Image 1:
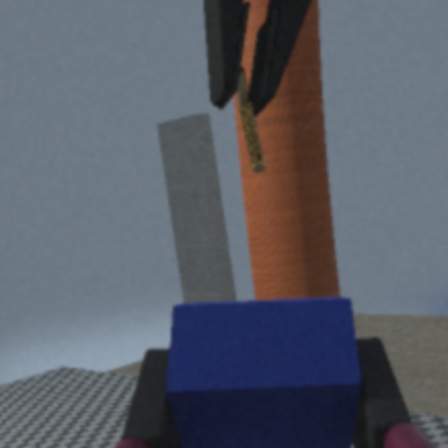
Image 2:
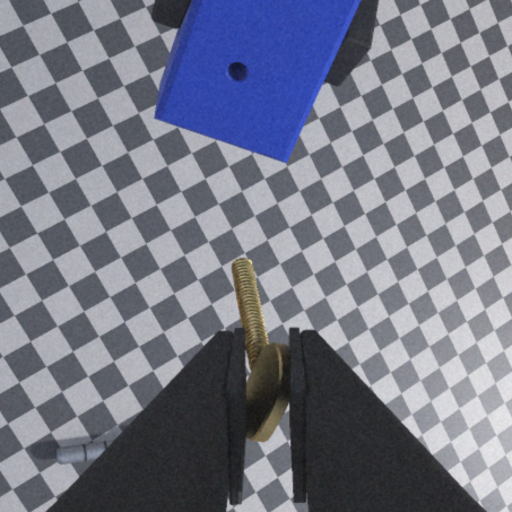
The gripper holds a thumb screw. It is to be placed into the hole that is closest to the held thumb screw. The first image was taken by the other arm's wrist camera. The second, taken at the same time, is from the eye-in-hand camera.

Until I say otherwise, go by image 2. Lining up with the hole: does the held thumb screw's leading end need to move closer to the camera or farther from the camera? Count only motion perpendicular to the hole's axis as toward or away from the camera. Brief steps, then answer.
Image 2: leading end at (241, 265), hole at (237, 72)
Image 1: leading end at (258, 168), hole at (279, 370)
Let g be the gap along the axis, d the offset away from image 2's camera, and s the offset to the right in image 2
s ≈ 2.2 mm
In image 2 it looks 33.4 mm out along the axis: 0.46 g + 0.89 d - 0.01 s = 33.4
In image 1 it looks 54.7 mm out along the axis: 0.88 g - 0.44 d + 0.14 s = 54.7
Solving: g = 64.0 mm, d = 4.5 mm
So: closer
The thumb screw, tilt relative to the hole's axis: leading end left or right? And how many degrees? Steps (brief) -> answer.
Leading end at (241, 265)
30 mm back along its center line: (265, 387)
If it were straight, that would be at (238, 384)
The difference has a component of 27.2 px right
At about 6.38 px/mm, that's 27.2 / 6.38 = 4.3 mm
Its back end leans asin(4.3 / 30) = 8° that way, so its leading end points left
So: 8° left
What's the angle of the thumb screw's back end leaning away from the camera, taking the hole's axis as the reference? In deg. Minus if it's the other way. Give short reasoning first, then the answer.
Leading end at (241, 265)
30 mm back along its center line: (265, 387)
If it were straight, that would be at (238, 384)
The difference has a component of 3.3 px farther from the camera
At about 4.42 px/mm, that's 3.3 / 4.42 = 0.7 mm
Its back end leans asin(0.7 / 30) = 1° that way, so its leading end points closer to the camera
So: 1
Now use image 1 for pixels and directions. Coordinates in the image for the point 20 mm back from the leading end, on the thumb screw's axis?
(248, 118)
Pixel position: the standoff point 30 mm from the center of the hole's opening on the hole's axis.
(275, 259)
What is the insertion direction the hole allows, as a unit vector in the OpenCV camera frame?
[0.05, 0.77, -0.64]
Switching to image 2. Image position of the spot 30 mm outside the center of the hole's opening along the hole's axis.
(234, 142)
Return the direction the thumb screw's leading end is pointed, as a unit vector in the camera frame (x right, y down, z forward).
[-0.22, -0.70, 0.68]
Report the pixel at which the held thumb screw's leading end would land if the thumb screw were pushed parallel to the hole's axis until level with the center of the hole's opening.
(246, 91)
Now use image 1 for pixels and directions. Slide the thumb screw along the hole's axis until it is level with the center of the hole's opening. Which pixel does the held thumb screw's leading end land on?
(263, 379)
